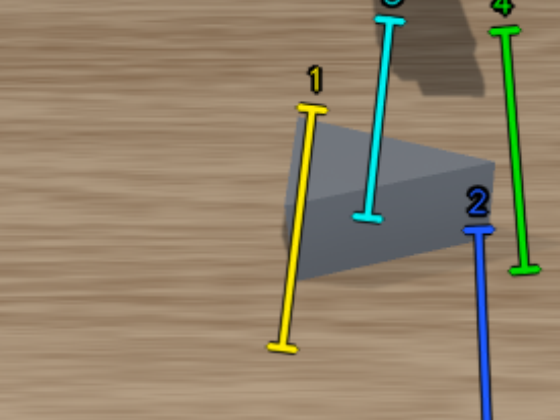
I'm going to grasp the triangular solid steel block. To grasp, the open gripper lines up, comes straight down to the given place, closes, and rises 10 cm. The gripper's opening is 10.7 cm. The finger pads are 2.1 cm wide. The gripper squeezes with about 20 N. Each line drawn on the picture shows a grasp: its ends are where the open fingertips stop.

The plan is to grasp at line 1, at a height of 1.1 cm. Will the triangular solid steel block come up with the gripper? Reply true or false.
true
